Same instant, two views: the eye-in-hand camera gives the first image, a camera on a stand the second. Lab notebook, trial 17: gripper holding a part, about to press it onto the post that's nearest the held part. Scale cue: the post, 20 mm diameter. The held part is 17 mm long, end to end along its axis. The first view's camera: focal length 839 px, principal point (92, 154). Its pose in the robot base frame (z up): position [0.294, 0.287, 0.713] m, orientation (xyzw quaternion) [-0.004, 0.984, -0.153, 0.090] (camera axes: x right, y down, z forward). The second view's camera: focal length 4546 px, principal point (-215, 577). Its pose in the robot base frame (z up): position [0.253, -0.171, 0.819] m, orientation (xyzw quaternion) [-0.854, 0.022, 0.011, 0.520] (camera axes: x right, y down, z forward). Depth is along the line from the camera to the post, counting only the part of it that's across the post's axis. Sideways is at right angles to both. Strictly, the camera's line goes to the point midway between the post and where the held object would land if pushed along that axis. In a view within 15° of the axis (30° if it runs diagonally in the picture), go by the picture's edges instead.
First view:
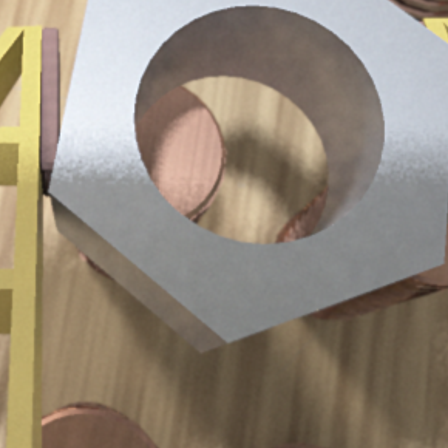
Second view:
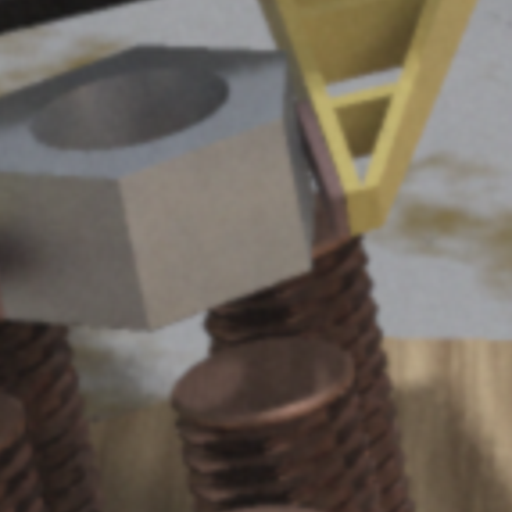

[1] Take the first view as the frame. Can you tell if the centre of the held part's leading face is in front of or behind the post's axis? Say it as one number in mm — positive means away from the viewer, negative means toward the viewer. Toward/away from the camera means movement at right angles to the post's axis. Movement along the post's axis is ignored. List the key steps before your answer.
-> The first view: leading end at (227, 171), post at (145, 150)
The second view: leading end at (160, 259), post at (260, 375)
Let g be the gap along the axis, d the offset away from the first view's camera, and s the offset to the right in the first view
s ≈ 9.2 mm
In the first view it looks -0.3 mm out along the axis: 0.29 g + 0.95 d - 0.15 s = -0.3
In the second view it looks 13.8 mm out along the axis: 0.91 g - 0.39 d + 0.13 s = 13.8
Solving: g = 12.7 mm, d = -2.7 mm
So: -2.7
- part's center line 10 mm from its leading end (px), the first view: (244, 143)
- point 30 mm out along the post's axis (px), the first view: (167, 51)
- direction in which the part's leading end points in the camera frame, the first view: [0.00, 0.27, 0.96]
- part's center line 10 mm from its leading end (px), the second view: (142, 171)
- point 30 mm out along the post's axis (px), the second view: (208, 109)
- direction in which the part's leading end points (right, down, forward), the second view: [0.22, 0.88, 0.43]
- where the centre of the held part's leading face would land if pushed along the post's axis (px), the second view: (182, 369)
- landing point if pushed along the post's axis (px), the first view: (210, 199)

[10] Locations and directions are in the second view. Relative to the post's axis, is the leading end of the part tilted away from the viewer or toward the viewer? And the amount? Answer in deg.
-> 0°
